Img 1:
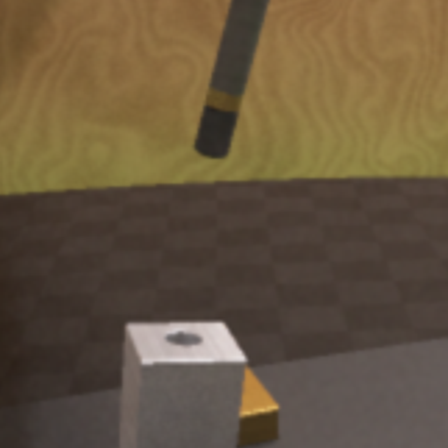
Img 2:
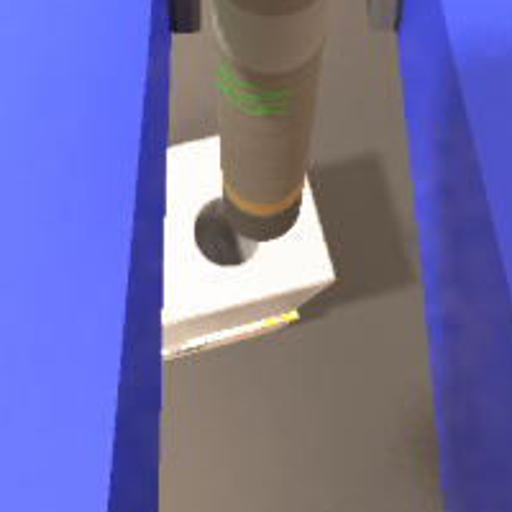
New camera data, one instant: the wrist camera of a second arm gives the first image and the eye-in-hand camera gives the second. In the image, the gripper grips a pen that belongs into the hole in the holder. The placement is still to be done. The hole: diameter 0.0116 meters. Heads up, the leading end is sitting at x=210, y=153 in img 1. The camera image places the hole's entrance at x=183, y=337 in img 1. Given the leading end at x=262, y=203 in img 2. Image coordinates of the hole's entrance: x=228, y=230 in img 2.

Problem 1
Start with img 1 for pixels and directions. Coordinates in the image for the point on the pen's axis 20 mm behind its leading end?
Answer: x=226, y=89
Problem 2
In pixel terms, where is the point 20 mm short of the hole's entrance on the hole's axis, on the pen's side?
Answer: x=188, y=276
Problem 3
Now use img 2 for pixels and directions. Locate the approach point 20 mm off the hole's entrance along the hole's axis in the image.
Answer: x=244, y=208
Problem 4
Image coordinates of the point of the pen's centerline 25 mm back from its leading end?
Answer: x=264, y=147
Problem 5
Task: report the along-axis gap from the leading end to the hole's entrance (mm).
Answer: 56
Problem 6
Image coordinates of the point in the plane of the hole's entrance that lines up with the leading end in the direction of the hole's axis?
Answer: x=212, y=267
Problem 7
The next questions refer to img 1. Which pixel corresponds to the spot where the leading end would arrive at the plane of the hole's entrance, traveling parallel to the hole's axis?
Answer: x=193, y=331
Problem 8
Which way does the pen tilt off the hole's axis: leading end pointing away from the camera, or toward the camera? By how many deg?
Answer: 3.7° away
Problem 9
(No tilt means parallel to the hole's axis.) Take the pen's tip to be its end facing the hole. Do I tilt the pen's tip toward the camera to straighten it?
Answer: Yes.
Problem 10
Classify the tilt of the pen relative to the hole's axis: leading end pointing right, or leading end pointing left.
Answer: left
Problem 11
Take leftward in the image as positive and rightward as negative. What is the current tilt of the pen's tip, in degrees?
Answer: 7.8°
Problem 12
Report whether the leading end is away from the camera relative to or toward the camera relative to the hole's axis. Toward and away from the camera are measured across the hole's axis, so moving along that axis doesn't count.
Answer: away
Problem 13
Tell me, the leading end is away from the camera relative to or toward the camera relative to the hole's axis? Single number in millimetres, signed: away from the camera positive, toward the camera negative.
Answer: 6
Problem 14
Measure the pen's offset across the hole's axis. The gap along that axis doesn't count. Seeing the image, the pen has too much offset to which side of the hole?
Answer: The right
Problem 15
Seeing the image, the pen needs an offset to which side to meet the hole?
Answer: The left
